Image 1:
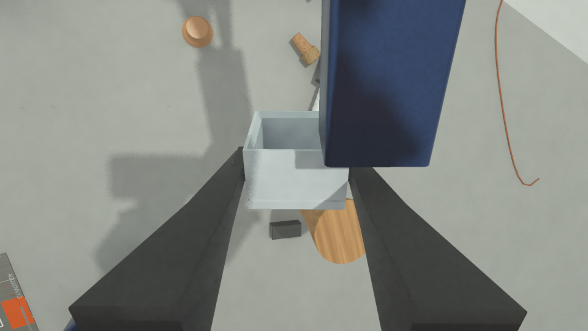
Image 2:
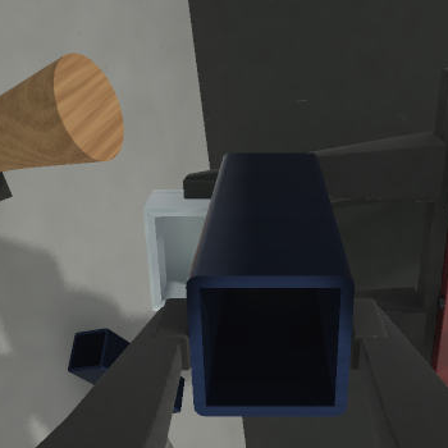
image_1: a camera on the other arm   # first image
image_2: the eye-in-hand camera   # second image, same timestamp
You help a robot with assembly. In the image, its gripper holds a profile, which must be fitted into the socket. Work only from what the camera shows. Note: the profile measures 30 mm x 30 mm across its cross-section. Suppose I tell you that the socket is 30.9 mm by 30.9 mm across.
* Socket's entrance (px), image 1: (296, 128)
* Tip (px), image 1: (367, 144)
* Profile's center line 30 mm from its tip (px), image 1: (378, 45)
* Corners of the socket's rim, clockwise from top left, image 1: (261, 113), (331, 113), (340, 146), (253, 146)
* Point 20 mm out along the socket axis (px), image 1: (296, 77)
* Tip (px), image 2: (270, 199)
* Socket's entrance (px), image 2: (202, 261)
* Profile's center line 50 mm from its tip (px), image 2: (270, 254)
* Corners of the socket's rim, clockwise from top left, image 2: (153, 218), (245, 217), (247, 301), (160, 302)
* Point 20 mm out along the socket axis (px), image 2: (198, 283)
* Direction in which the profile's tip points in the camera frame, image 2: [0.00, -0.46, 0.89]
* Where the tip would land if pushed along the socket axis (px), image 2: (269, 195)
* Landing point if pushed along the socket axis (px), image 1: (365, 158)
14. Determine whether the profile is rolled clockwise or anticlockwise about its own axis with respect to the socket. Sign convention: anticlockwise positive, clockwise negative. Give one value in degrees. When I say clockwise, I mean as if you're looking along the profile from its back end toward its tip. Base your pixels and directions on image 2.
0.0
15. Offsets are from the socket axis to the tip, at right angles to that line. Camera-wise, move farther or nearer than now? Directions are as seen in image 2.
Farther
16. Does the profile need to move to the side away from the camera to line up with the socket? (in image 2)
Yes
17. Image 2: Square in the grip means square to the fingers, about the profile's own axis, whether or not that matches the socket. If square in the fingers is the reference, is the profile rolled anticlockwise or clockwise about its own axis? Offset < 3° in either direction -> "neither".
neither
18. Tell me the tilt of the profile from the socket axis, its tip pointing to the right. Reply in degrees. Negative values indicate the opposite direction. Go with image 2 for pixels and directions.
+2.0
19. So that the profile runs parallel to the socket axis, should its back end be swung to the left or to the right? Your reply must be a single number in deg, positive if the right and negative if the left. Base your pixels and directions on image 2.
+2.0
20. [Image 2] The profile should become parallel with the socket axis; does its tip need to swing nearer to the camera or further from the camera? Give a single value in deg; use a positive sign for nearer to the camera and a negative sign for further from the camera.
-0.9
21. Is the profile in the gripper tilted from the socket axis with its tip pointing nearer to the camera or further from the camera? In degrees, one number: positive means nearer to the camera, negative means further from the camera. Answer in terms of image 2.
+0.9
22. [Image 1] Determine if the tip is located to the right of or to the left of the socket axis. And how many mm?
Right, 25 mm
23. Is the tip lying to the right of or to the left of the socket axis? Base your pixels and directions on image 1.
Right
